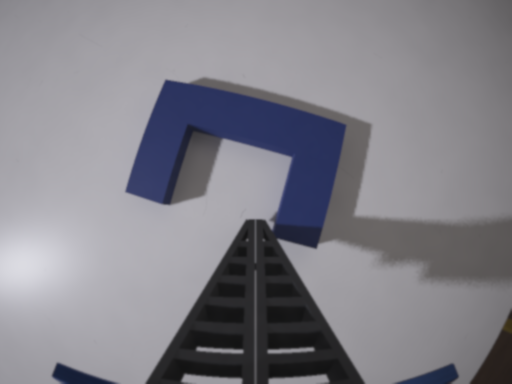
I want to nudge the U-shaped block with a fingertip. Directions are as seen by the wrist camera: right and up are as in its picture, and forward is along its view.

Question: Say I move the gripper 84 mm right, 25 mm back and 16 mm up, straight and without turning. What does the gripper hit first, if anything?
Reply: The U-shaped block
